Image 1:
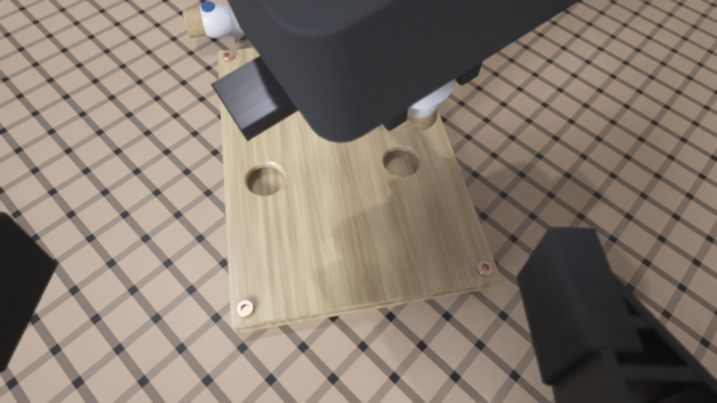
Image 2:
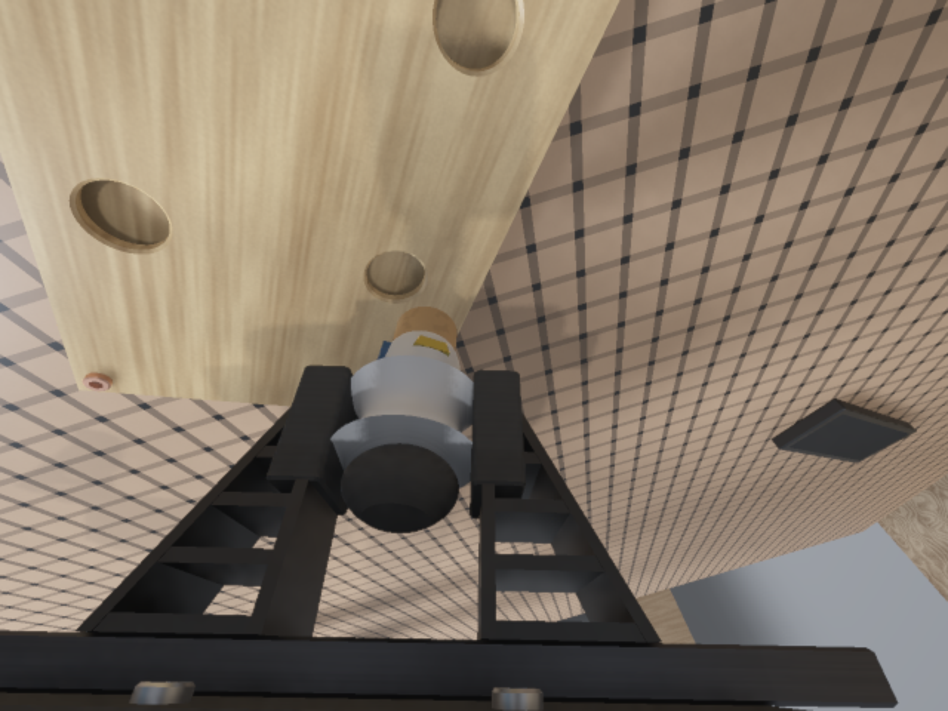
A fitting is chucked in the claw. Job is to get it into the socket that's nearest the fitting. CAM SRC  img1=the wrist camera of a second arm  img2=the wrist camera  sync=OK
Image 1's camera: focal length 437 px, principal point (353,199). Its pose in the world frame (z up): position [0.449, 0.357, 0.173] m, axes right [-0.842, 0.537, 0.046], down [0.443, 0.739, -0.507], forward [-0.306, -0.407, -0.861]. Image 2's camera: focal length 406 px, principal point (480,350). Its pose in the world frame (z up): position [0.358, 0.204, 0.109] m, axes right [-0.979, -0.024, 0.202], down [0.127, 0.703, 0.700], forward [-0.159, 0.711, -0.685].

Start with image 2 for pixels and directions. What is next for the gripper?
Swing the fitting's back end 12.3° right and 2.3° away from the camera, pivoting on its tip. Move the fitting 6.2 mm left and 1.6 mm away from the camera. Then push it straight in.

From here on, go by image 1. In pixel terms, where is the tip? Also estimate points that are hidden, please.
(419,116)

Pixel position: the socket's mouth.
(401,160)

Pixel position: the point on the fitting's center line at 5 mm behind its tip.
(419,109)

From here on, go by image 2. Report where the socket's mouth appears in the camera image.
(396,278)

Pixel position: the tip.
(427,329)

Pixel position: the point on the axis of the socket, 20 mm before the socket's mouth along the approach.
(401,323)

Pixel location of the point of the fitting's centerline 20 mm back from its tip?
(416,391)

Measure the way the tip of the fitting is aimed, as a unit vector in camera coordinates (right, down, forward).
[0.01, -0.68, 0.73]

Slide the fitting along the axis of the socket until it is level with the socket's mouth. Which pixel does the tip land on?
(417,271)

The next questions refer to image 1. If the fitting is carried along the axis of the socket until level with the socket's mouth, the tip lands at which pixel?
(410,152)

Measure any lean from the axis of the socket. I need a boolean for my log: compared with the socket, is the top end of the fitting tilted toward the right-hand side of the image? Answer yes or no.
no

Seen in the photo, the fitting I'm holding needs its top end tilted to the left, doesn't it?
No
